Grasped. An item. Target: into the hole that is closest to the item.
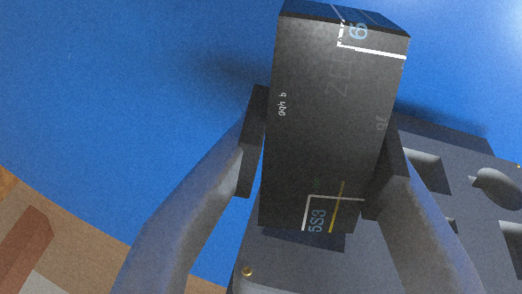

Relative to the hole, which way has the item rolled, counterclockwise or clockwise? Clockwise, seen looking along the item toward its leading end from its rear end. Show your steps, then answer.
Across its leading end, its midline runs from (264, 196) to (343, 204)
Matched to the hole, that would run from (265, 193) to (344, 207)
So it's rolled about 7° counterclockwise
=> Counterclockwise
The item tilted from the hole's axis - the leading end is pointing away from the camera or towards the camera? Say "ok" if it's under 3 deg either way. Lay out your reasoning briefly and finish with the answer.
If it were straight, the item would be seen about 42° from end-on
It's seen about 49° from end-on
Its rear end leans 49 - 42 = 7° away from the camera, so its leading end points towards the camera
=> Towards
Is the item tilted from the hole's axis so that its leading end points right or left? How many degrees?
6 deg right
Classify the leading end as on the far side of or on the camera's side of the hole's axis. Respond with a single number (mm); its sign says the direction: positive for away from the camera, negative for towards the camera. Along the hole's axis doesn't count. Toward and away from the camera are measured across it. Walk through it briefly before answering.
Leading end at (304, 201), hole at (308, 212)
Gap along the axis ≈ 14.5 mm
Pushed straight in, it lands at (297, 221)
Its miss has a component of 11.6 px towards the camera
Scale that way ≈ 1.65 px/mm
Offset = 11.6 / 1.65 = 7.0 mm
=> -7.0
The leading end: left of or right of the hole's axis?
Left
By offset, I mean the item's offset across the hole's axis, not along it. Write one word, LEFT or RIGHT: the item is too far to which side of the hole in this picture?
LEFT
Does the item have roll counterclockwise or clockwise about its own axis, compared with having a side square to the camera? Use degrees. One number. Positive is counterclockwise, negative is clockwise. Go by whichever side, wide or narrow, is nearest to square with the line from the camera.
8
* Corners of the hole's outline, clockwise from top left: (277, 176), (347, 193), (344, 253), (261, 234)
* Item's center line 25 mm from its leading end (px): (313, 152)
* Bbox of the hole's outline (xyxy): [261, 176, 347, 253]
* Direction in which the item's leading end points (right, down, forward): [-0.16, 0.87, 0.46]
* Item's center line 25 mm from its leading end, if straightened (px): (319, 157)
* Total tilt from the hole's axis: 8 deg
